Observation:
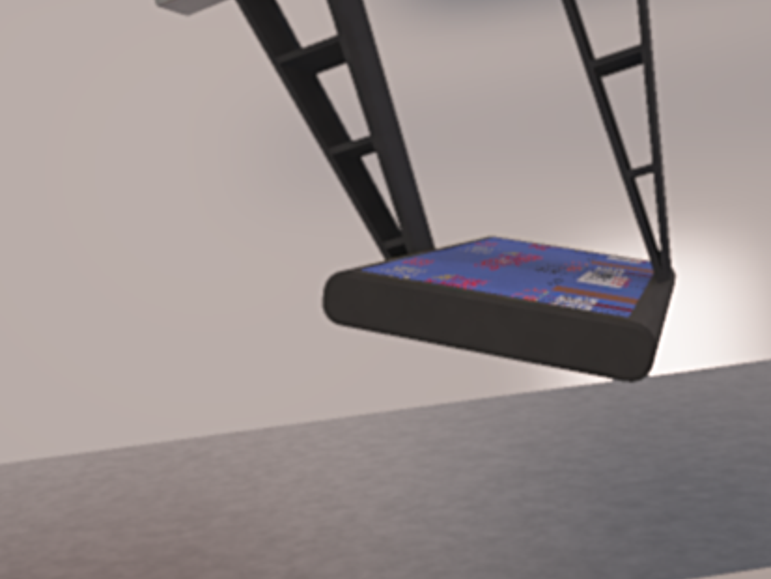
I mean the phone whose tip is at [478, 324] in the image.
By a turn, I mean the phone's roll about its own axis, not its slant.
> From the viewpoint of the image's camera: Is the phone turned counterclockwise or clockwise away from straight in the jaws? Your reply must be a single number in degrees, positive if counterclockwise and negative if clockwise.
-25
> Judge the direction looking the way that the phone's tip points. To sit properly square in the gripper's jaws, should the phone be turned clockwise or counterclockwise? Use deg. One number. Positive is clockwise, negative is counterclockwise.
25
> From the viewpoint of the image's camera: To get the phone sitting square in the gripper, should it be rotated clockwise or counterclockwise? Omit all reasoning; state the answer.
counterclockwise
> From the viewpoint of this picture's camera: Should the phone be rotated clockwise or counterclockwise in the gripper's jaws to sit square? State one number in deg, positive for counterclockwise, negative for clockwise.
25
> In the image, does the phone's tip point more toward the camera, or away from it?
toward
